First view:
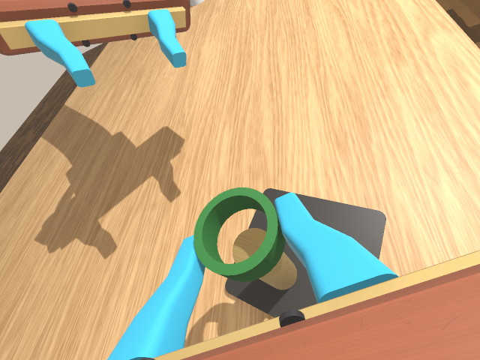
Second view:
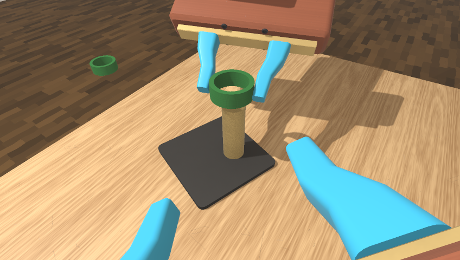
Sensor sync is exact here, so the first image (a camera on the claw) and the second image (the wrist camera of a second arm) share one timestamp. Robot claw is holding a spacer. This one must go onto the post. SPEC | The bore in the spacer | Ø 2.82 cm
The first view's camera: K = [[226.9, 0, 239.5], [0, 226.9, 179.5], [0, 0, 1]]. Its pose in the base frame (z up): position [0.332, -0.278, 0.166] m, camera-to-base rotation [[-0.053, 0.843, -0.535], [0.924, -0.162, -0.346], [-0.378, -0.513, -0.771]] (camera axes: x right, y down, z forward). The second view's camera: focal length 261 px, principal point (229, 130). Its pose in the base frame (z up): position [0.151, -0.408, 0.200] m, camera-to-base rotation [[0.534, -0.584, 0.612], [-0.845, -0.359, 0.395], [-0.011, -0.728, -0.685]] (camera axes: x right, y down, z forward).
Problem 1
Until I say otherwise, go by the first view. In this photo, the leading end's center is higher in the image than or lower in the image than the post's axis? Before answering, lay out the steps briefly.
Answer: Leading end at (245, 238), post at (252, 248)
Gap along the axis ≈ 10.5 mm
Pushed straight on, it lands at (253, 244)
Its miss has a component of 3.6 px up in the image
Scale that way ≈ 2.08 px/mm
Offset = 3.6 / 2.08 = 1.7 mm
Final answer: Higher
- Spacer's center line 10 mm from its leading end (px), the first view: (236, 230)
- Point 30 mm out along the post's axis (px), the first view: (225, 226)
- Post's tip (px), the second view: (233, 104)
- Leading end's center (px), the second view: (231, 95)
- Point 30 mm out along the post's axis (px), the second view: (233, 74)
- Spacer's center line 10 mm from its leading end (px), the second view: (231, 85)
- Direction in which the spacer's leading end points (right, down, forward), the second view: [0.01, 0.73, 0.68]
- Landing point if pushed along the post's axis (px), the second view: (231, 105)
